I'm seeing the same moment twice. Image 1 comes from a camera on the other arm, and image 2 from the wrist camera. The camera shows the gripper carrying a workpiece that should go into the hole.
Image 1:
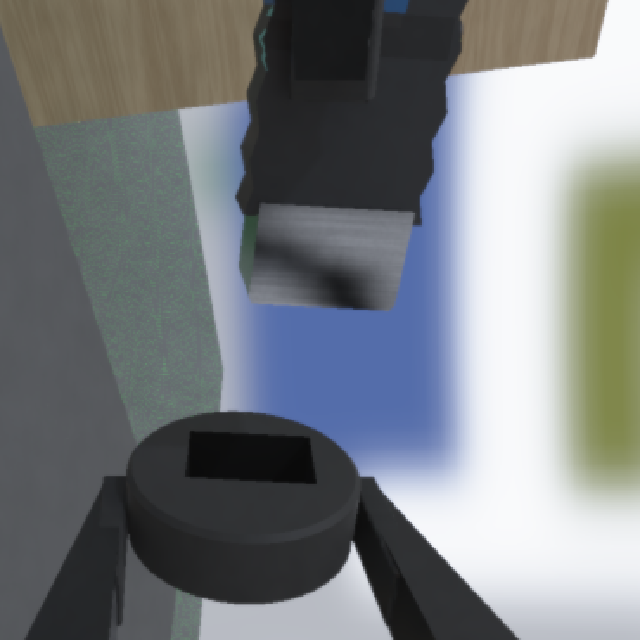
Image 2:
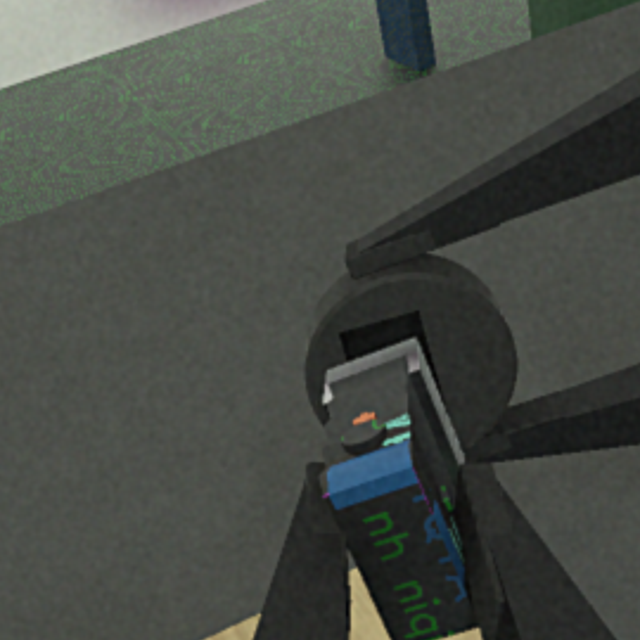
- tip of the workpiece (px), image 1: (311, 291)
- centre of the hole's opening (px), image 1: (249, 456)
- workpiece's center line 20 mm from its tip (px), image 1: (326, 198)
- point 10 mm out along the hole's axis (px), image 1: (252, 421)
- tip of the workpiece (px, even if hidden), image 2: (395, 410)
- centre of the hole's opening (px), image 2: (393, 373)
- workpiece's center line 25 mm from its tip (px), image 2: (398, 459)
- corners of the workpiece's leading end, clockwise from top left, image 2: (330, 370), (414, 338), (459, 449), (377, 477)
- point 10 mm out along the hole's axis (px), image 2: (395, 389)
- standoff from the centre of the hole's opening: 0.0435 m
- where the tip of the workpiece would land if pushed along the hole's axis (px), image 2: (384, 336)
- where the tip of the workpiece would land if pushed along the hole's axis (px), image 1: (294, 459)

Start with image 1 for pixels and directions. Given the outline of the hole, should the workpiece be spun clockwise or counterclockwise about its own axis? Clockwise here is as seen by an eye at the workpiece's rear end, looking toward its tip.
clockwise

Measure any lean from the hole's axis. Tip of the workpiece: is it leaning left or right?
Left.

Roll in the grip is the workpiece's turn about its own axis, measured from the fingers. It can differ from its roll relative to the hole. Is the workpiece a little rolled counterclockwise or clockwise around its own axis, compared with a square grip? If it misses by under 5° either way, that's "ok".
counterclockwise

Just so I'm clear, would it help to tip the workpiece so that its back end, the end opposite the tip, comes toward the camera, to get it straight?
Yes

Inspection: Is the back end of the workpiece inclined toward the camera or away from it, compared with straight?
The back end is inclined 2° away from the camera.

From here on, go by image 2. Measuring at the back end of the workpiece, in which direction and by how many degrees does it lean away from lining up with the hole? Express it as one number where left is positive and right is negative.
+2°

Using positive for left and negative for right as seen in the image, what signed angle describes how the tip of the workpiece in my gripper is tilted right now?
-2°
